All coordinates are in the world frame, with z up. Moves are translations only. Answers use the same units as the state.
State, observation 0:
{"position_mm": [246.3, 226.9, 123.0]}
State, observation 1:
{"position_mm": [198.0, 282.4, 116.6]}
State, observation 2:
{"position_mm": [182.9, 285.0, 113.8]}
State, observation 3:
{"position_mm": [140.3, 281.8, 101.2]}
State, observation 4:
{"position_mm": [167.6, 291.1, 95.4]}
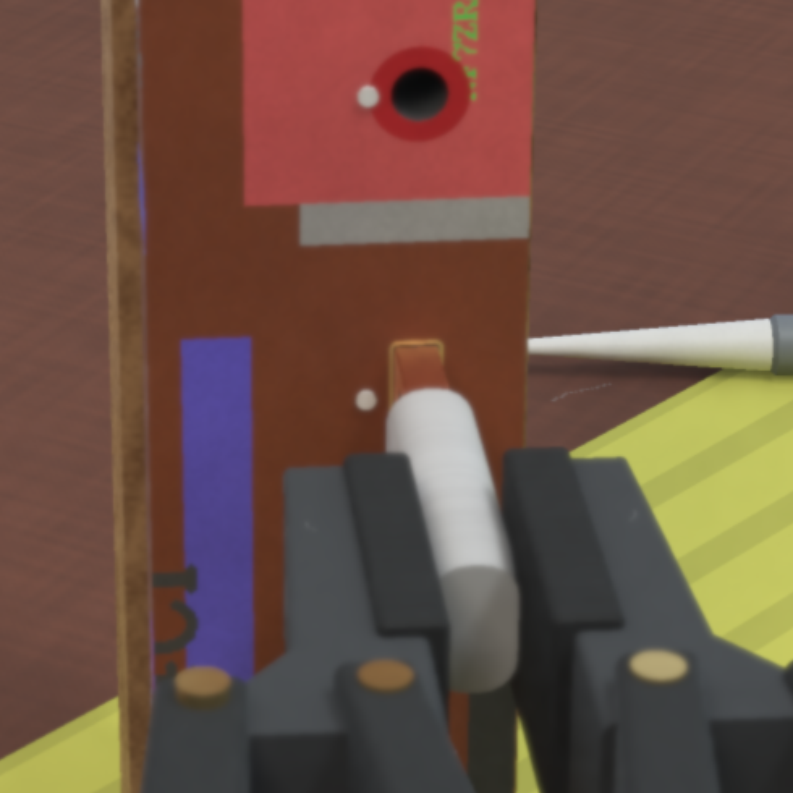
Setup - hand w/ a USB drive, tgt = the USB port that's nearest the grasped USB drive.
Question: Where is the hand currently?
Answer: [167.6, 291.1, 95.4]
